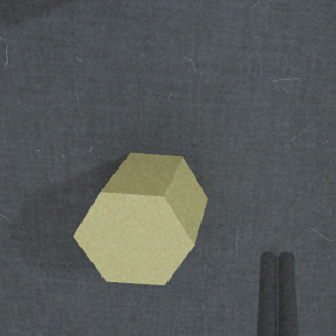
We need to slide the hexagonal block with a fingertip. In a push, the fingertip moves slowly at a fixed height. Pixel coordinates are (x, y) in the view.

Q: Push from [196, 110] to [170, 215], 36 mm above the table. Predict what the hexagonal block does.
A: It slides, and turns clockwise by about 20° (seen from above).
